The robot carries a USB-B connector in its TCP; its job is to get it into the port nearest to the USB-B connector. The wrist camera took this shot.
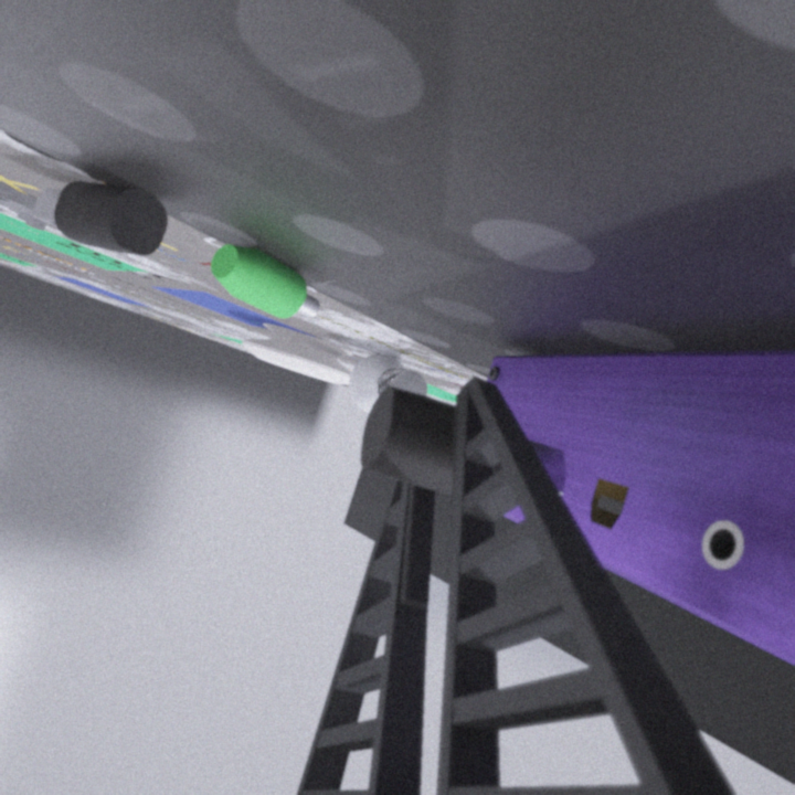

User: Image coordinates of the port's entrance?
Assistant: [606, 503]

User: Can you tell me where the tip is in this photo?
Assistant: [552, 480]

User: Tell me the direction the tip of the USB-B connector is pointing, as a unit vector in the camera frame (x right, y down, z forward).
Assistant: [0.90, 0.30, 0.31]

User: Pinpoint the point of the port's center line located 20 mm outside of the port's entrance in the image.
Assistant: [509, 473]

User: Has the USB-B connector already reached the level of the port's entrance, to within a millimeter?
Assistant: no

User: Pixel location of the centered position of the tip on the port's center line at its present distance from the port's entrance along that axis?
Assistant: [550, 486]

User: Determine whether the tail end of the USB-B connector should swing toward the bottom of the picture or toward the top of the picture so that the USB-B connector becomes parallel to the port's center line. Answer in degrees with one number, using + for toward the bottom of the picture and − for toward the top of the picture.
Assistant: -0.9

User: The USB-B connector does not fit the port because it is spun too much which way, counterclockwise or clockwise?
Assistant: counterclockwise

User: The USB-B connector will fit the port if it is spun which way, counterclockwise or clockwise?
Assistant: clockwise

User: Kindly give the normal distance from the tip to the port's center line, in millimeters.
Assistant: 1.0
